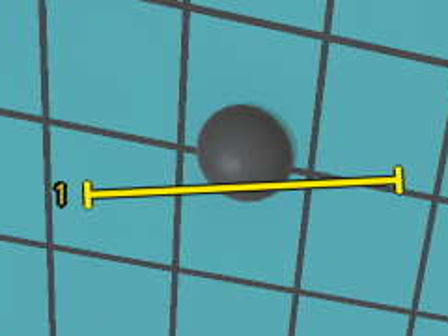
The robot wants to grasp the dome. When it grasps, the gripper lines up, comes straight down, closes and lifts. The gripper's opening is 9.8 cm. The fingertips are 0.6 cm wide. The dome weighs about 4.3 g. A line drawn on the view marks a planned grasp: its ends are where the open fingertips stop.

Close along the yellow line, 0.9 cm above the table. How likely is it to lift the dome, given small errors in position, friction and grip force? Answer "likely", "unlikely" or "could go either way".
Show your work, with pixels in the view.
Open fingertips: (87, 194) and (398, 180)
Way in: clear.
The fingers overlap it by 0.5 cm from their tips.
They meet a corner or a slope.
That's too steep for friction to hold.
Answer: unlikely
